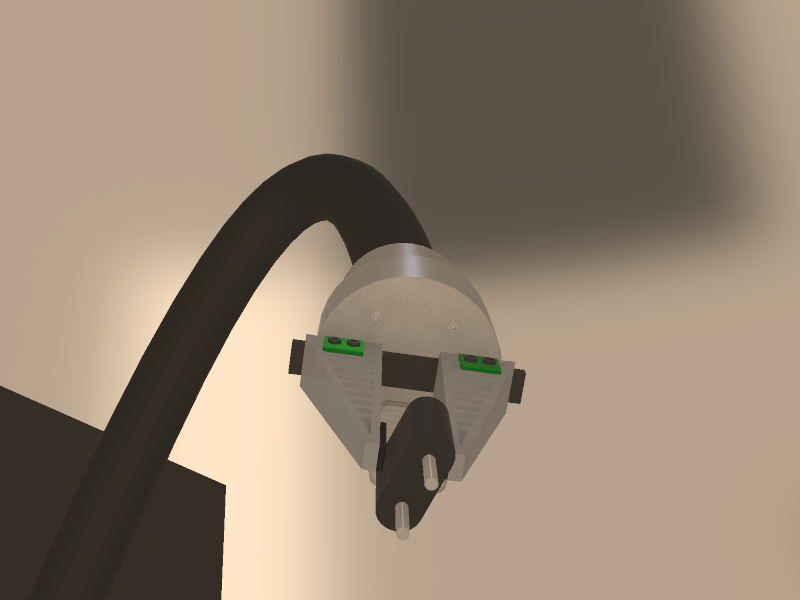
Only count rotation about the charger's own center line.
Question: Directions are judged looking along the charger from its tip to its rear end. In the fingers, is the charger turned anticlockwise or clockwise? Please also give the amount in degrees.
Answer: Clockwise, 20°

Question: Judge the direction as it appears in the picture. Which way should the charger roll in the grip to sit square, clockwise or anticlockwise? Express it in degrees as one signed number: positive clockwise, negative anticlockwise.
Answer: -20

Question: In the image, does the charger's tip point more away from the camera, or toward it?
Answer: Toward

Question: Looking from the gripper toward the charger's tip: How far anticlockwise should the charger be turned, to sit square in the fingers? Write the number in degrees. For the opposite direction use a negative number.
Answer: -20

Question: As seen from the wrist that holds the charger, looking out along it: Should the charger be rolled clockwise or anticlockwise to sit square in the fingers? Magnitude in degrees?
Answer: Clockwise, 20°
